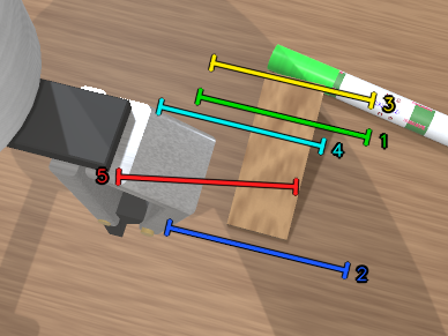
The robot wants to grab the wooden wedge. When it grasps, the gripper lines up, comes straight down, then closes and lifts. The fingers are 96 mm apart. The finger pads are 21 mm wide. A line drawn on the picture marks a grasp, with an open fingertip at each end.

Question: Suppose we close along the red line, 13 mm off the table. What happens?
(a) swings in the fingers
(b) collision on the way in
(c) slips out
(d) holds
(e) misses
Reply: b
